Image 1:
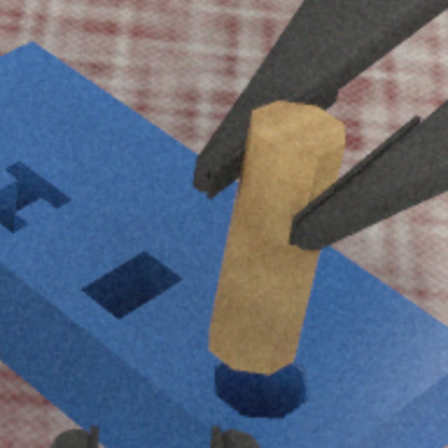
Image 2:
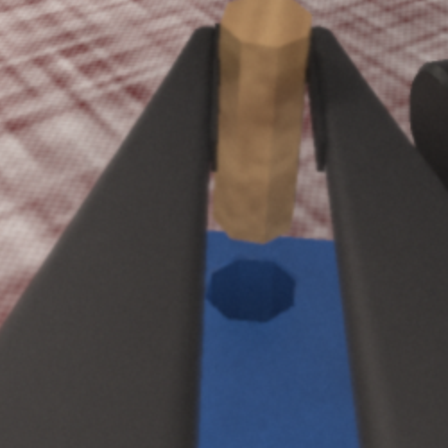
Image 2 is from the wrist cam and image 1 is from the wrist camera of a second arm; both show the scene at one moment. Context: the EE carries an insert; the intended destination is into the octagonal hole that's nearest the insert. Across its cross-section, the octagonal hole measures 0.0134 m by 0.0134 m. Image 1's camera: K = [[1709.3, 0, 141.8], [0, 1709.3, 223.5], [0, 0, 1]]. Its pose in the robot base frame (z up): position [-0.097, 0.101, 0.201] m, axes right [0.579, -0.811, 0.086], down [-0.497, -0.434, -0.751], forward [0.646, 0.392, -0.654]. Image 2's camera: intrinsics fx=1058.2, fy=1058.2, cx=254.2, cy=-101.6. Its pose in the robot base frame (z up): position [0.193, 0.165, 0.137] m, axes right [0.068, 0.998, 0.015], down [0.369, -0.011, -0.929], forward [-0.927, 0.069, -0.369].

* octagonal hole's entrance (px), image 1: [260, 382]
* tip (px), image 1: [251, 344]
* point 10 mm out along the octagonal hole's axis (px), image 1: [269, 333]
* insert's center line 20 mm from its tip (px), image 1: [276, 229]
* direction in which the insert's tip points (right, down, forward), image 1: [-0.13, 0.82, 0.56]
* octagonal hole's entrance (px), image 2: [251, 287]
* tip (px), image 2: [254, 212]
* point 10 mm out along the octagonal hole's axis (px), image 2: [252, 234]
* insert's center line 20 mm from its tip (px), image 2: [260, 111]
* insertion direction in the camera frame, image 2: [-0.01, 0.93, 0.37]
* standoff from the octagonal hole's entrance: 10.8 mm
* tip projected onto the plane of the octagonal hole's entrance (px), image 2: [253, 267]
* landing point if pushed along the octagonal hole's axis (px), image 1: [241, 397]
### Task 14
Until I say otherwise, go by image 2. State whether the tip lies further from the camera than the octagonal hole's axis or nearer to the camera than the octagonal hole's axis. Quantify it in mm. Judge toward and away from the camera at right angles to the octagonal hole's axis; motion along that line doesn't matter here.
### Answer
further, 4.4 mm
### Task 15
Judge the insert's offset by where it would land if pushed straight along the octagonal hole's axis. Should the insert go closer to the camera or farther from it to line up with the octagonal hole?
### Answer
Closer
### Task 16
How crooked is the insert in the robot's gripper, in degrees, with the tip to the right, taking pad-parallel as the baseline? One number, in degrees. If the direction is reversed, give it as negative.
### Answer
-2
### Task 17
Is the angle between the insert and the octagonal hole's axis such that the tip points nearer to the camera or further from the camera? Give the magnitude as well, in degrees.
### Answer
further, 7°
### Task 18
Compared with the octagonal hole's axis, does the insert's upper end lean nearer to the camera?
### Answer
yes
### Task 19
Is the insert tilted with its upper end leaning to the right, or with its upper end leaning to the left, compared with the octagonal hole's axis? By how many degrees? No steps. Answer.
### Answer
right, 2°
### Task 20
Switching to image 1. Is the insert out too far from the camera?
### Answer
No
